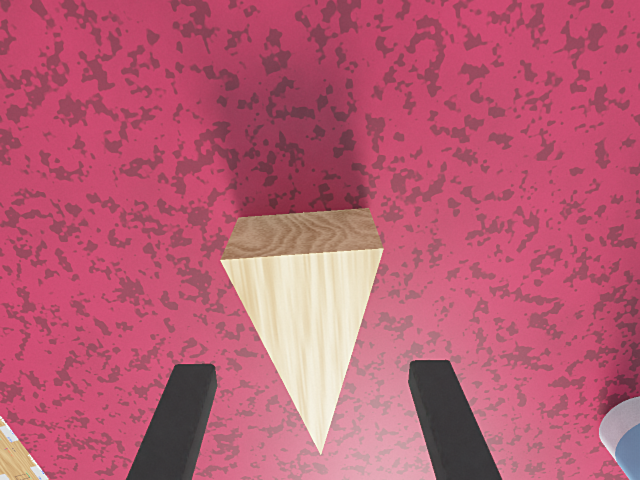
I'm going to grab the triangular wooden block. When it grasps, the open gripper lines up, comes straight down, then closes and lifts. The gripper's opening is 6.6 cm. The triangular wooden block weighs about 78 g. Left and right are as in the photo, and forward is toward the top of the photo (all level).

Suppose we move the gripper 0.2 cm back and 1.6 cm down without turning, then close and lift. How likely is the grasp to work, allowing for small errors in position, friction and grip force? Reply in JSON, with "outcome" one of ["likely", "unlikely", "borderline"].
{"outcome": "unlikely"}

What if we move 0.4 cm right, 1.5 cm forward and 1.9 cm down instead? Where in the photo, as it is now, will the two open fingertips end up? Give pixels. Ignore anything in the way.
(235, 307) and (413, 304)

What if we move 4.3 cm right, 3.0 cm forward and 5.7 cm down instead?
(335, 230) and (485, 228)

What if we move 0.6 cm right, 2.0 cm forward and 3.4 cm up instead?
(206, 401) and (462, 397)

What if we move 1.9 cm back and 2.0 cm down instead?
(230, 379) and (394, 376)
